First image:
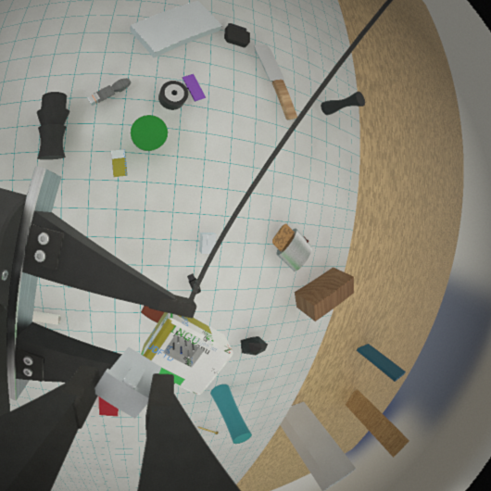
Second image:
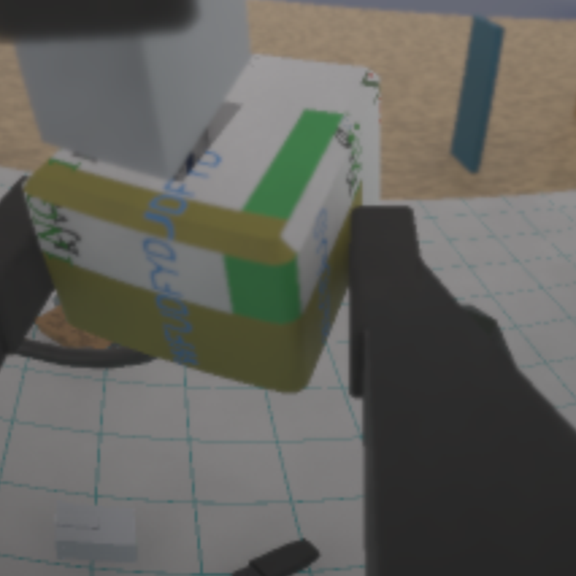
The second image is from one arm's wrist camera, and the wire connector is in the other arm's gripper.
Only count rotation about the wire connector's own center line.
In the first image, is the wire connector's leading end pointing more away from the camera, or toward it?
Away
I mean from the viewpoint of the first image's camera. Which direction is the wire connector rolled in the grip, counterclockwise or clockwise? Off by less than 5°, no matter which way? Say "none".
Clockwise
